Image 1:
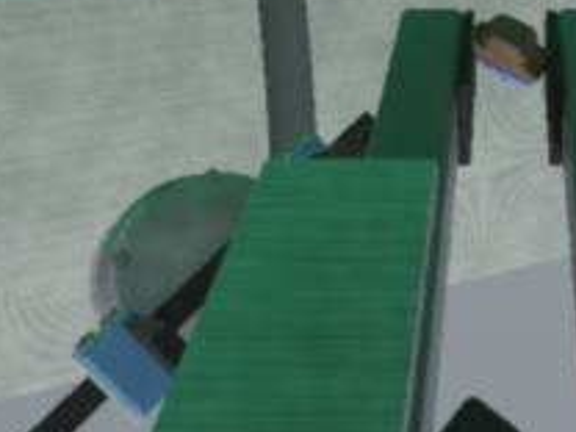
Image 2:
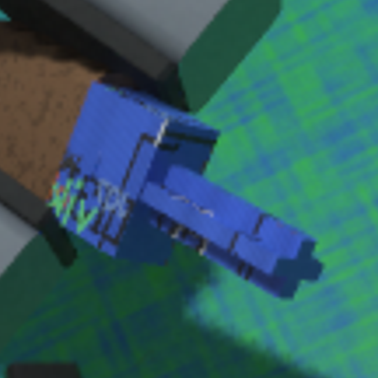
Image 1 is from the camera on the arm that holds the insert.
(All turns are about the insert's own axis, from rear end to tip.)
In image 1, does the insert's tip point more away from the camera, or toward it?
away

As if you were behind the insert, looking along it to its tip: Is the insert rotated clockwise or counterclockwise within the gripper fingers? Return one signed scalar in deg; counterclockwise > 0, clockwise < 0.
-25

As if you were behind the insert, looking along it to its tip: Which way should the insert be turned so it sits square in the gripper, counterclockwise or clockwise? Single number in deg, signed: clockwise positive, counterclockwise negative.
-25

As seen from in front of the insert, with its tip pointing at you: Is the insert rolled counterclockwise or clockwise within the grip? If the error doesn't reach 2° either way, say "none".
counterclockwise
